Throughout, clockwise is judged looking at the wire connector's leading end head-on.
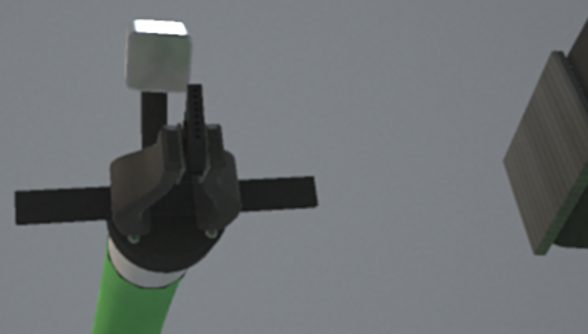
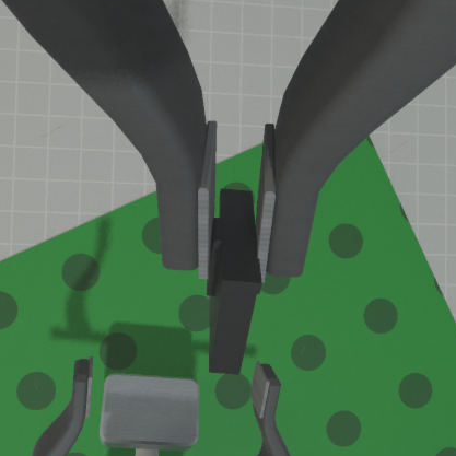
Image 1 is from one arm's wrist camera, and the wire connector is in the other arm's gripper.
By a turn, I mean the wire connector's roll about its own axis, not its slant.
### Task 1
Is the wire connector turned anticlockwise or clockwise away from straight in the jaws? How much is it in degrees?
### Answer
4° clockwise
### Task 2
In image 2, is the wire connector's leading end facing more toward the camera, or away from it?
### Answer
Away
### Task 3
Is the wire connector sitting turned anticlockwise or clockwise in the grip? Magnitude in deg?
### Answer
4° clockwise
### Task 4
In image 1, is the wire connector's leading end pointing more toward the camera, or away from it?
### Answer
Toward
